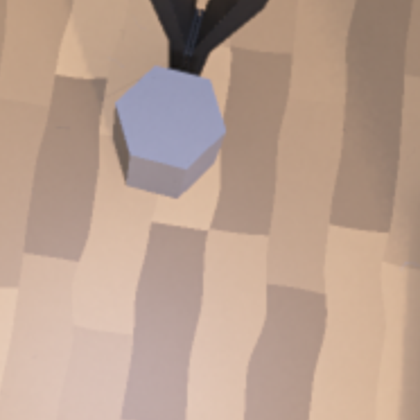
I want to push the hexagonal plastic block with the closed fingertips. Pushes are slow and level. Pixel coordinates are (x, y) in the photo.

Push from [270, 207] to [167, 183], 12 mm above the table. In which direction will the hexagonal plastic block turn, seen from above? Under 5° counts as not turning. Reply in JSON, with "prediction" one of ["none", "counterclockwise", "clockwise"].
{"prediction": "clockwise"}

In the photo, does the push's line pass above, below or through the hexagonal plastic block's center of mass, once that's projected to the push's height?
Below it

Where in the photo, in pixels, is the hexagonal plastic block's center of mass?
[166, 134]

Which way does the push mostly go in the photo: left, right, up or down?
left
